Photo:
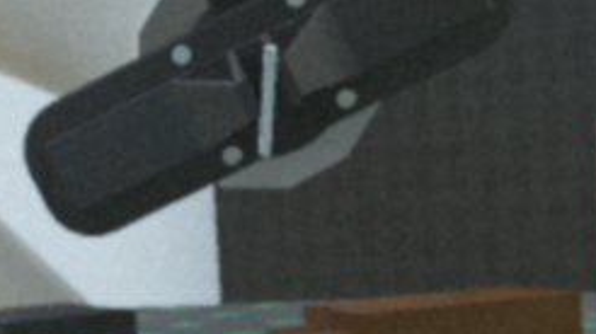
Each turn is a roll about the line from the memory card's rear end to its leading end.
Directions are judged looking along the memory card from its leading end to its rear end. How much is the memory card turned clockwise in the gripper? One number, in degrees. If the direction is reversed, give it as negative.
29.4
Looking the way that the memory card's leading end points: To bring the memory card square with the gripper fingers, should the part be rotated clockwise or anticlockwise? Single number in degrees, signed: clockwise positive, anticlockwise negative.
29.4
